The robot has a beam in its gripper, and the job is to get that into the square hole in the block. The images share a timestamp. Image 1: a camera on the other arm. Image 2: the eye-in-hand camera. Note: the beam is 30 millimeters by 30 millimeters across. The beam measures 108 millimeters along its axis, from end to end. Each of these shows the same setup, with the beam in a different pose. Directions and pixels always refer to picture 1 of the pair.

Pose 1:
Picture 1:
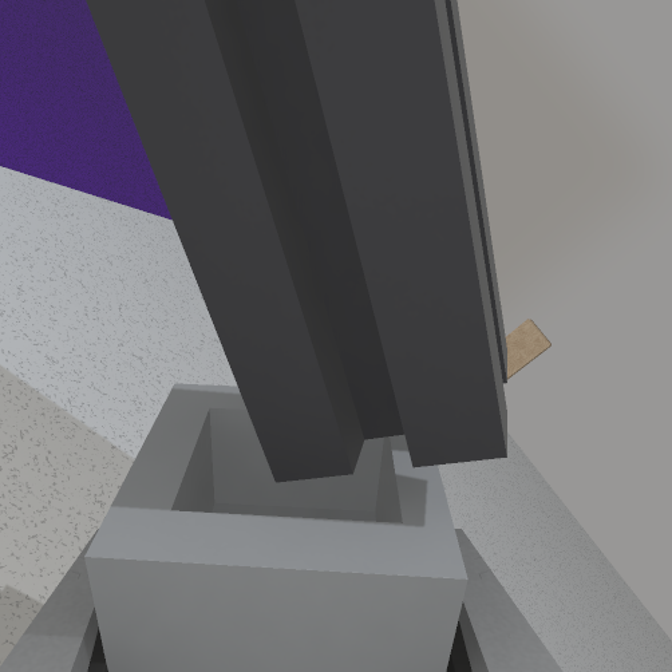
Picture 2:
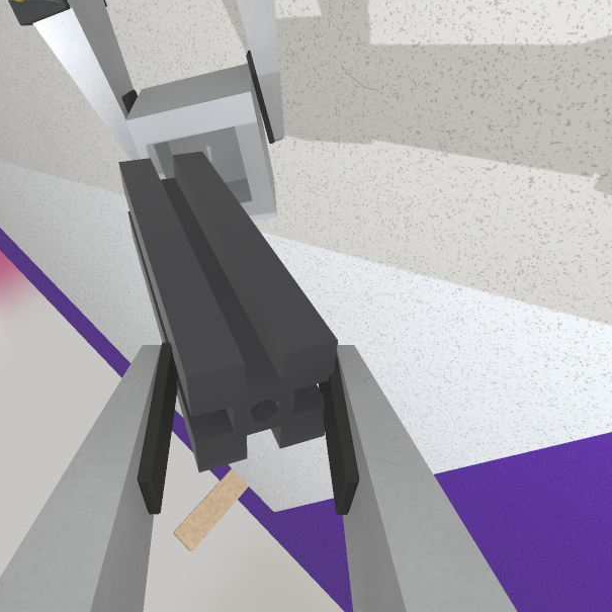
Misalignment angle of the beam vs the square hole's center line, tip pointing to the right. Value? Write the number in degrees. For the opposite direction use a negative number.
19
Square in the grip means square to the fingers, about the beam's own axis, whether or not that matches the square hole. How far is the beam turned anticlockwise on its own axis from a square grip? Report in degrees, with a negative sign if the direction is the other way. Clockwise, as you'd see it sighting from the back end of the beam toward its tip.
1
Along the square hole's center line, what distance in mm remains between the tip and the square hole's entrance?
7.3 mm

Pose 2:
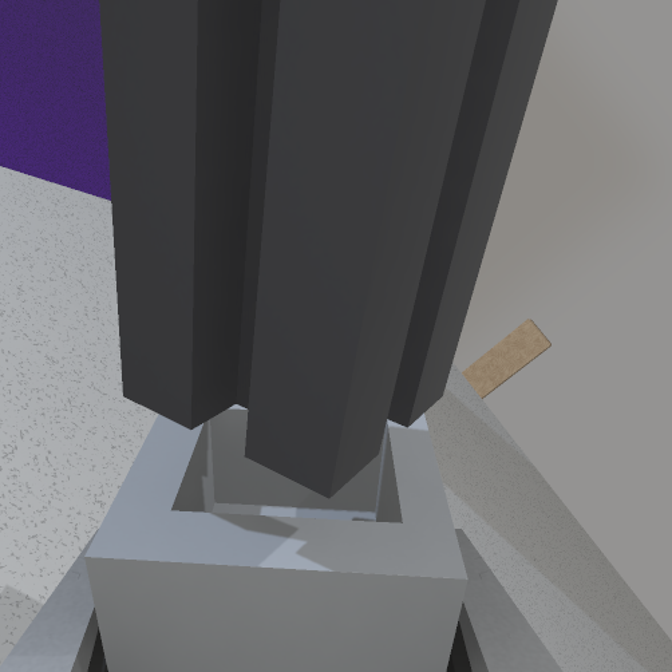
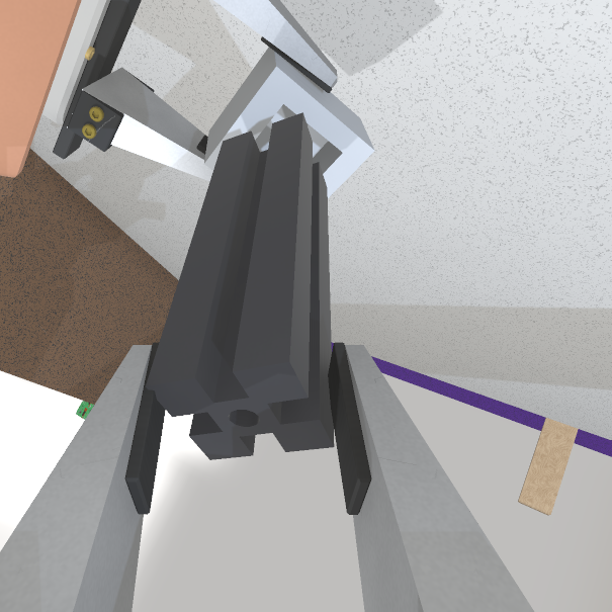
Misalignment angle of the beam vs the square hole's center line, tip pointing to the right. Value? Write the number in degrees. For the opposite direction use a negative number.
-5
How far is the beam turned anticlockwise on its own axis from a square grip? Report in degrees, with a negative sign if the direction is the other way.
22
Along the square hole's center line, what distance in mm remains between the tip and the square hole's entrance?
13.3 mm

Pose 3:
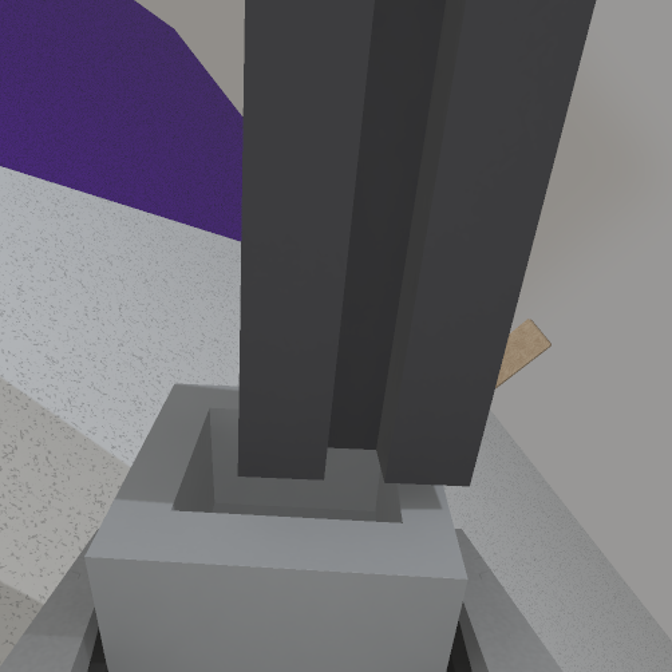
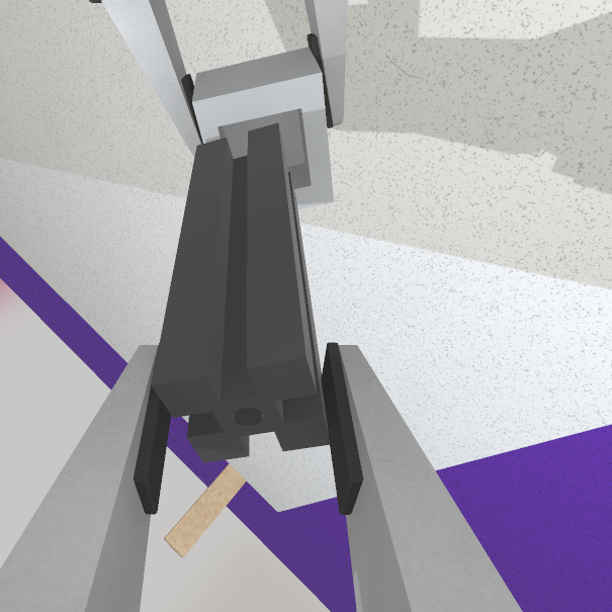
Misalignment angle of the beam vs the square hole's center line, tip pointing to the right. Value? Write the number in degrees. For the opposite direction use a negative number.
-2
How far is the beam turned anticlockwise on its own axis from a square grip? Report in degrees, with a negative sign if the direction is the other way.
16
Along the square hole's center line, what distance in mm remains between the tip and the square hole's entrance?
4.5 mm
